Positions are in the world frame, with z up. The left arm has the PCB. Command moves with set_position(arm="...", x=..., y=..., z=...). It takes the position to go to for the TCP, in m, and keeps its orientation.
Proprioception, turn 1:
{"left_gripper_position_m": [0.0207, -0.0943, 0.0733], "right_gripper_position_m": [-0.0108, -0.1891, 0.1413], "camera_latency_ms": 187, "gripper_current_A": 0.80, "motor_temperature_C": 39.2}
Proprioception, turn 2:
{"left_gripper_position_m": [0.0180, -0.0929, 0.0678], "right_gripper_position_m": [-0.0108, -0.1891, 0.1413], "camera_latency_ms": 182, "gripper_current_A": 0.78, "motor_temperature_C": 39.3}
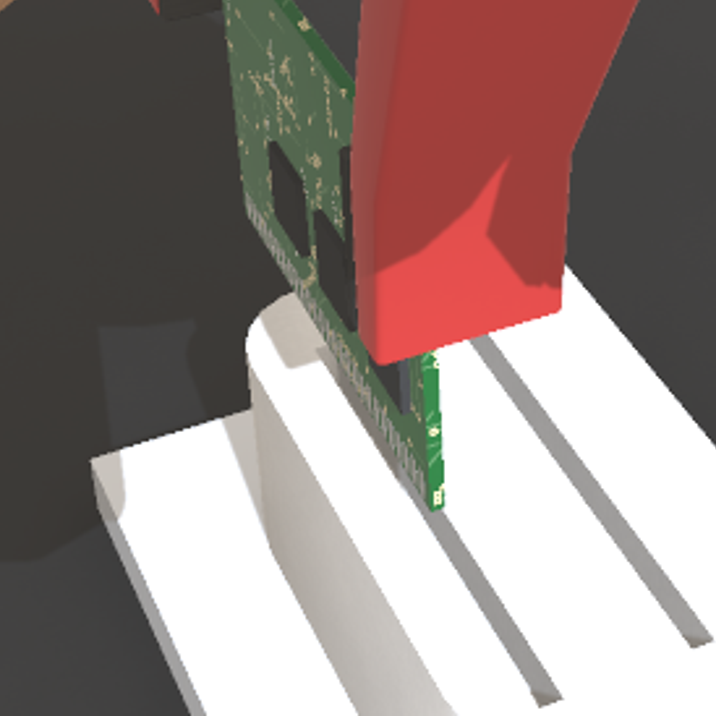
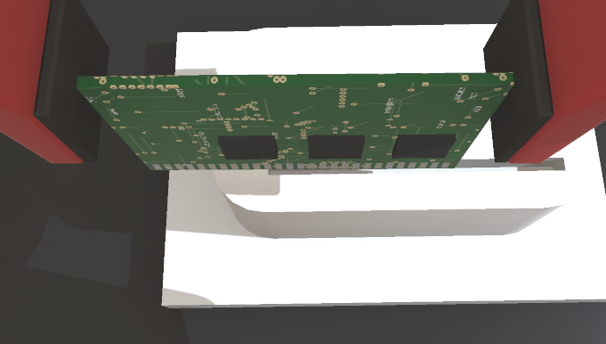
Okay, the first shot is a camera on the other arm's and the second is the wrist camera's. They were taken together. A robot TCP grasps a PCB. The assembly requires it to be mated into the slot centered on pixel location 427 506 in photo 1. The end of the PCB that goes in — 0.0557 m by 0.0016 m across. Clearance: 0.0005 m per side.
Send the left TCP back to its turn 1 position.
set_position(arm="left", x=0.0207, y=-0.0943, z=0.0733)
